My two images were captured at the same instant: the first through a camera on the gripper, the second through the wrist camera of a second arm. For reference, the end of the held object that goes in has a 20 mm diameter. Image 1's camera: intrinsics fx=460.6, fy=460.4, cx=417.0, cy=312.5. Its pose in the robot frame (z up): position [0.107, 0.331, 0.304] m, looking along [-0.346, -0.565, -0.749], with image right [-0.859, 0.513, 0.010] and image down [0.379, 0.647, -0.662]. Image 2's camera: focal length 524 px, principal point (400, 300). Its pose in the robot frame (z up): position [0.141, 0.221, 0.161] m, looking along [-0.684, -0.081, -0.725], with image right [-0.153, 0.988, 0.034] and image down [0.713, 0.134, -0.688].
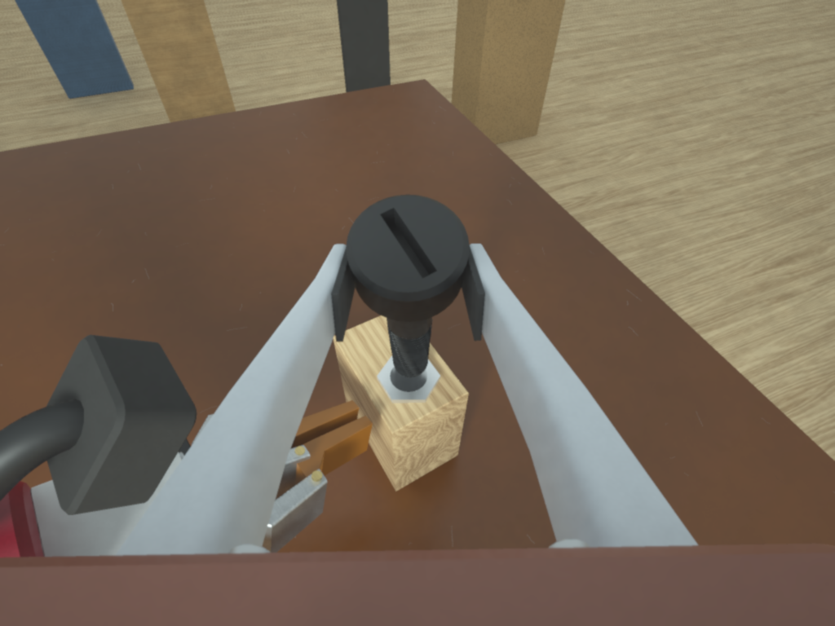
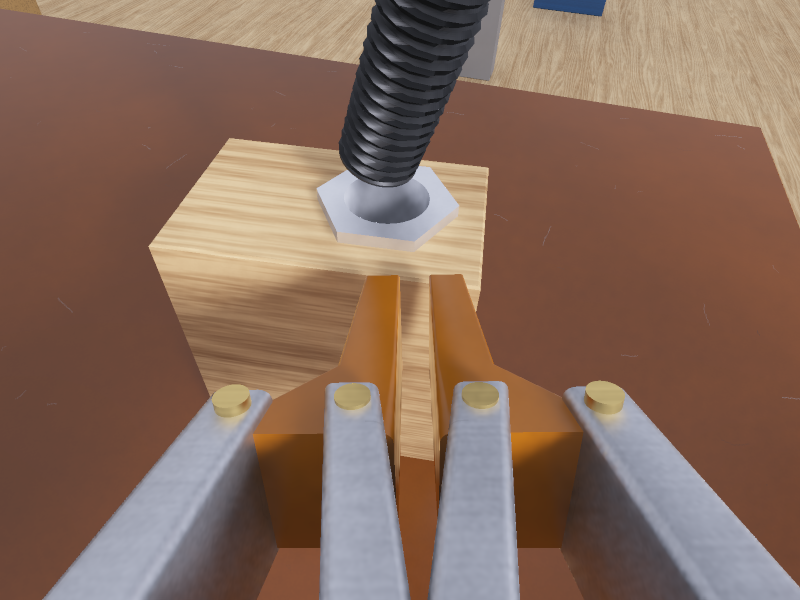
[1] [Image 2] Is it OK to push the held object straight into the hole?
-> No. Swing the held object's top 14° left and 13° away from the camera, pivoting on its lower end. Move the held object 0.002 m right and 0.003 m towards the camera. Then push it straight in.
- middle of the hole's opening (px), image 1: (408, 375)
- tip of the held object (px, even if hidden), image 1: (410, 361)
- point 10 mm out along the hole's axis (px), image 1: (408, 365)
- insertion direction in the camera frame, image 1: [-0.01, 0.66, 0.75]
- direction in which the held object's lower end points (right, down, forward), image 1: [-0.01, 0.38, 0.92]
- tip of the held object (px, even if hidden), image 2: (378, 158)
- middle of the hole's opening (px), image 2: (387, 196)
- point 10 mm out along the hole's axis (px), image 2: (387, 161)
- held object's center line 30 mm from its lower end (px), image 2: (416, 46)
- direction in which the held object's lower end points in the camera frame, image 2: [-0.28, 0.49, 0.82]
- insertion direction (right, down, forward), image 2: [-0.03, 0.69, 0.72]
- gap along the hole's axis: 0.009 m
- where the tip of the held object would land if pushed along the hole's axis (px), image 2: (377, 189)
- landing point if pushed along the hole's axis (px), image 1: (410, 370)
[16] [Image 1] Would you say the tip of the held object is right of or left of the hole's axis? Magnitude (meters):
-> right, 0.001 m
